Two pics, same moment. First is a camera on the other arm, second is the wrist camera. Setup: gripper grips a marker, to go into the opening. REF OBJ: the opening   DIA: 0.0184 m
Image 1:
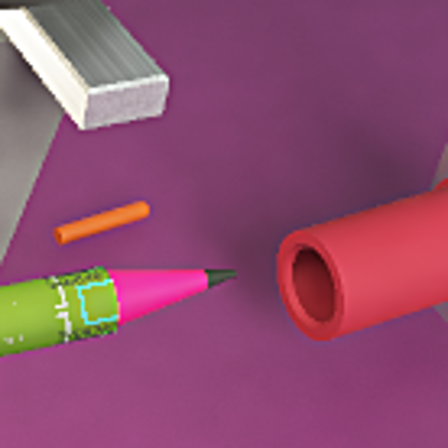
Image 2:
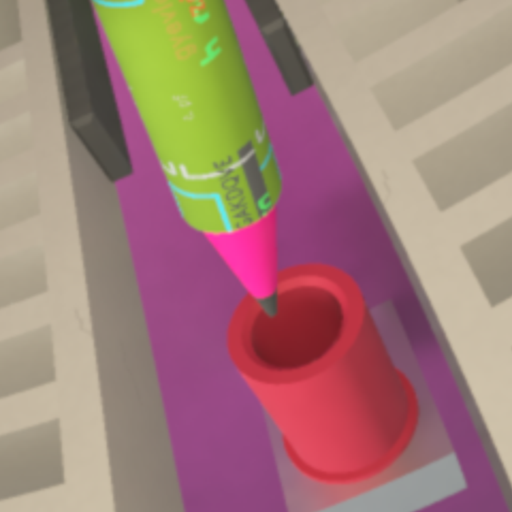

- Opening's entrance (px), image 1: (309, 286)
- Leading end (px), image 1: (234, 273)
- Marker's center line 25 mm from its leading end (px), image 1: (130, 294)
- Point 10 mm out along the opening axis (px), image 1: (273, 298)
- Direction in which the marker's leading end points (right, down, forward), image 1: [0.96, -0.22, 0.18]
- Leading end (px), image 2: (272, 312)
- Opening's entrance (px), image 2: (294, 322)
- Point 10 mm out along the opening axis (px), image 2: (279, 295)
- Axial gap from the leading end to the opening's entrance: 23.3 mm
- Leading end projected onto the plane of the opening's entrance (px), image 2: (309, 375)
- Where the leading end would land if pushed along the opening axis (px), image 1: (322, 246)
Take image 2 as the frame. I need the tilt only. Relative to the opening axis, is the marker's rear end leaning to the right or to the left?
Right
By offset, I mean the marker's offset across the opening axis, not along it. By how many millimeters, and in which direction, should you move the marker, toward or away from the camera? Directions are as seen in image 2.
12.8 mm away from the camera
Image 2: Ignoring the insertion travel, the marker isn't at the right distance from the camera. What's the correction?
Move it farther from the camera.
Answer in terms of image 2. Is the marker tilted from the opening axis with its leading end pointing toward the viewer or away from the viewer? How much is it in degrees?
Away, 1 deg
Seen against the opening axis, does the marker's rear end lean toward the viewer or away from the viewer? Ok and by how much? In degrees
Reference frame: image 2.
Toward, 1 deg
